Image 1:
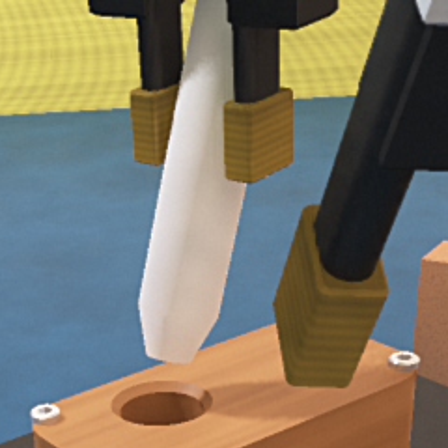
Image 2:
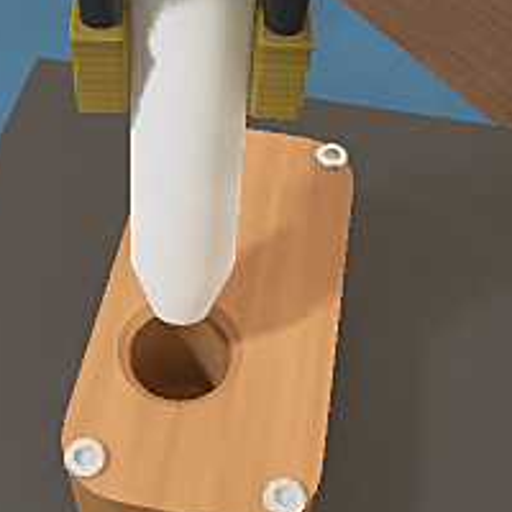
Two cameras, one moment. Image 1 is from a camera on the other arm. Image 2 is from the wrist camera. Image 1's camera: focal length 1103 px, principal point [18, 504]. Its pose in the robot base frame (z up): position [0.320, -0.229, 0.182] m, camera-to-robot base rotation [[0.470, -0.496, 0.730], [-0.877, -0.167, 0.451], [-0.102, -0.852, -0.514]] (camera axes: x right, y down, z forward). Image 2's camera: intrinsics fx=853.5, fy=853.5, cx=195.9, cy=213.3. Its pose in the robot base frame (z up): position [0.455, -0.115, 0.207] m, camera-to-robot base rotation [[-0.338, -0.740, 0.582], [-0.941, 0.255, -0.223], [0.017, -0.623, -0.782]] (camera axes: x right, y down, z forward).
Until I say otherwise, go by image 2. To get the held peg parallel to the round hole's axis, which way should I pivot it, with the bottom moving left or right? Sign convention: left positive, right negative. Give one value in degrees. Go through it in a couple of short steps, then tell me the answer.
Bottom at [181, 305]
50 mm back along its center line: [191, 35]
If it were straight, that would be at [182, 98]
The difference has a component of 9.2 px right
At about 7.32 px/mm, that's 9.2 / 7.32 = 1.3 mm
Its top leans asin(1.3 / 50) = 1° that way, so its bottom points left
=> -1
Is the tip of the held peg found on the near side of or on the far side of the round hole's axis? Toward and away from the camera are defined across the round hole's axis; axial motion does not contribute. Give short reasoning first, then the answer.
Image 2: bottom at [181, 305], round hole at [180, 348]
Image 1: bottom at [168, 357], round hole at [161, 402]
Let g be the gap along the axis, d the offset away from image 2's camera, and s the offset to the right in image 2
s ≈ 0.1 mm
In image 2 it looks 7.4 mm out along the axis: 0.49 g + 0.87 d = 7.4
In image 1 it looks 9.9 mm out along the axis: 0.9 g + 0.33 d - 0.3 s = 9.9
Solving: g = 10.0 mm, d = 2.9 mm
=> far side
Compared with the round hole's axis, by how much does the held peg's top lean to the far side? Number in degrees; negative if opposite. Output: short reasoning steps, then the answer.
If it were straight, the held peg would be seen about 32° from end-on
It's seen about 51° from end-on
Its top leans 51 - 32 = 19° to the far side, so its bottom points to the near side
=> 19
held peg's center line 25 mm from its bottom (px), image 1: [191, 244]
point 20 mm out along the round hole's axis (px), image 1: [158, 319]
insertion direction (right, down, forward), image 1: [0.10, 0.85, 0.51]
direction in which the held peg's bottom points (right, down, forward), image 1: [-0.15, 0.93, 0.33]
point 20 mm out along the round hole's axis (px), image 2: [180, 287]
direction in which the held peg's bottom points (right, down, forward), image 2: [-0.04, 0.84, 0.55]
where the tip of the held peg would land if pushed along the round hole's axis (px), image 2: [180, 335]
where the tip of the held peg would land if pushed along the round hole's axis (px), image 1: [170, 397]
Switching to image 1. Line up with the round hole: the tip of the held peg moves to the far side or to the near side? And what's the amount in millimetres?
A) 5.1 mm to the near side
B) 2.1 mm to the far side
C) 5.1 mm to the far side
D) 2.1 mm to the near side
D
